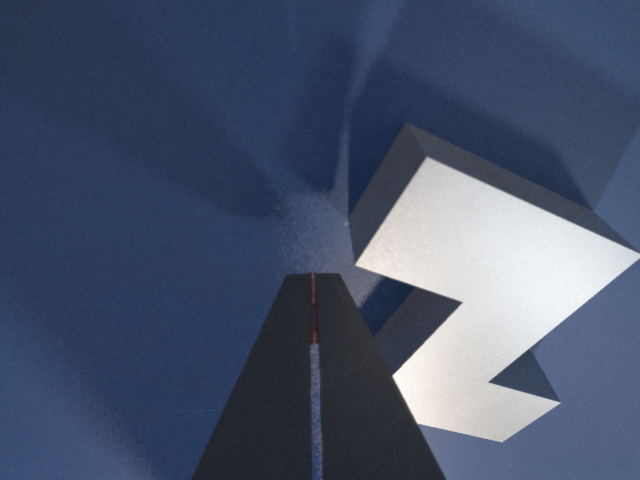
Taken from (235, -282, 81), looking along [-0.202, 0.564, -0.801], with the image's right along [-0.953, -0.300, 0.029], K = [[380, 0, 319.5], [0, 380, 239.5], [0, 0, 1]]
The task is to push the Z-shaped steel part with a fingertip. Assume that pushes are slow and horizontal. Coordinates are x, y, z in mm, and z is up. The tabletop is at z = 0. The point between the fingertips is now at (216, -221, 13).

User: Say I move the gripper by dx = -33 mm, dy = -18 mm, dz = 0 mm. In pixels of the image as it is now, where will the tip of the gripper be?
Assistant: (468, 254)

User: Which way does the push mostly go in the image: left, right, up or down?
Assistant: right

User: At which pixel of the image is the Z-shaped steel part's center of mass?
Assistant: (465, 320)

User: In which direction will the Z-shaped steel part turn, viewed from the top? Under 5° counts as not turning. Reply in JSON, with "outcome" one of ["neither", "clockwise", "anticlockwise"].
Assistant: {"outcome": "clockwise"}

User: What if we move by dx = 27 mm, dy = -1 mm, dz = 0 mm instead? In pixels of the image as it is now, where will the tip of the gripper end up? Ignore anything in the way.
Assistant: (202, 252)
